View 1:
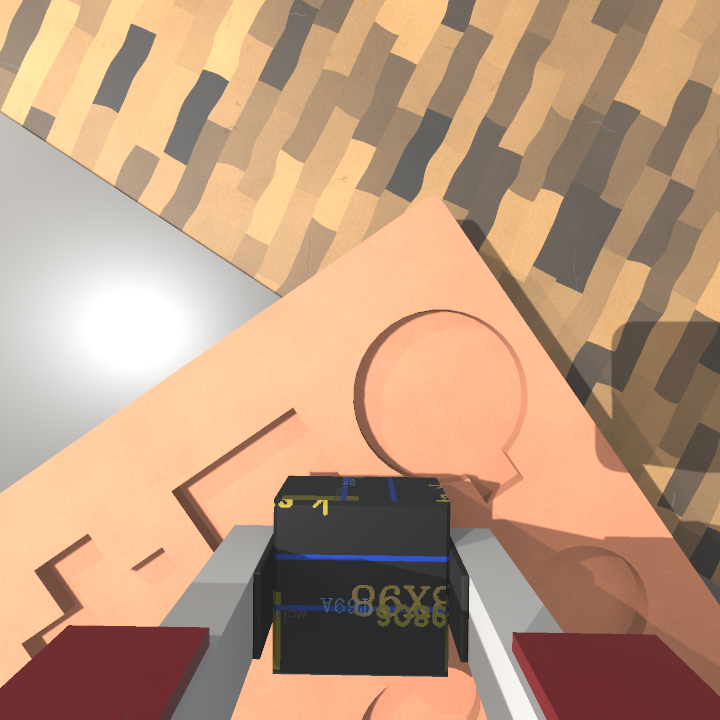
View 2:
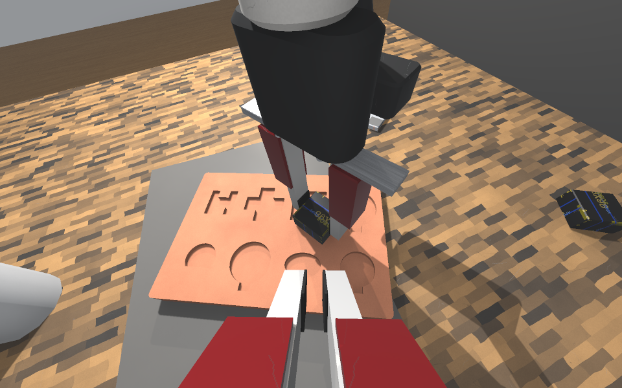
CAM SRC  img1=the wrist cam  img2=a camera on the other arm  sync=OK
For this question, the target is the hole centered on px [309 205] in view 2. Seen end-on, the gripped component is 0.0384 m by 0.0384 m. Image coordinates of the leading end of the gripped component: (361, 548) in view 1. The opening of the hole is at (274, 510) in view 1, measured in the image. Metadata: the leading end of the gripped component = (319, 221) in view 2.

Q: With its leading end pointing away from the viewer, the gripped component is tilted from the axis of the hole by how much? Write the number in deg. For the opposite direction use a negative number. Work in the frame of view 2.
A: 0.0
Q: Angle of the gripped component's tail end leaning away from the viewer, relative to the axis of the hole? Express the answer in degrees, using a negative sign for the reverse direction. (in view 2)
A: 0.0
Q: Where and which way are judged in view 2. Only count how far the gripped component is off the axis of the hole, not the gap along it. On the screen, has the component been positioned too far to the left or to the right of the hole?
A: It has been positioned too far to the right.
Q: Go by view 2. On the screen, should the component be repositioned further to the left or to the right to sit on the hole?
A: It should be repositioned further to the left.
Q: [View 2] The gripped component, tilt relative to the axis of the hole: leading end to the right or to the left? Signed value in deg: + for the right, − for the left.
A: 0.0
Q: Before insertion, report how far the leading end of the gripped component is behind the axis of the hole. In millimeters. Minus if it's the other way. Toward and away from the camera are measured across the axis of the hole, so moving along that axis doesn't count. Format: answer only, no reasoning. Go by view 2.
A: -23
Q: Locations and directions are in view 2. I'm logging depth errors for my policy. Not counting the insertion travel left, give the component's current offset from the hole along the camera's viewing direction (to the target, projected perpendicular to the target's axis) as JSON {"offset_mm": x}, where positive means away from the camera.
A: {"offset_mm": -23}
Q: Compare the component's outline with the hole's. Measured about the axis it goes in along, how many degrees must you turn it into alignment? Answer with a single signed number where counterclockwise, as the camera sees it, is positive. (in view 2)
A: +35.2 degrees
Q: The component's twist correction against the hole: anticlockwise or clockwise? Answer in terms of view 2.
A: The twist correction is anticlockwise.
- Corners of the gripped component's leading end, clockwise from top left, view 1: (292, 478), (432, 479), (430, 619), (290, 616)
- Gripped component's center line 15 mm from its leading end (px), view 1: (361, 576)
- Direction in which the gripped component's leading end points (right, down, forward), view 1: [0.01, -0.01, 1.00]
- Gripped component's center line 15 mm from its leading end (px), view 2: (318, 214)
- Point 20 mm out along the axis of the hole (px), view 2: (307, 196)
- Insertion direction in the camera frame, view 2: [0.06, 0.55, 0.83]
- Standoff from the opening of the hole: 2 mm
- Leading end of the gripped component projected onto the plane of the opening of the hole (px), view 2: (319, 222)
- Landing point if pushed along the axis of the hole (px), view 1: (361, 545)
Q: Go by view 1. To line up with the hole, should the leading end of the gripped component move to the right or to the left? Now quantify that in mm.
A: 25 mm left
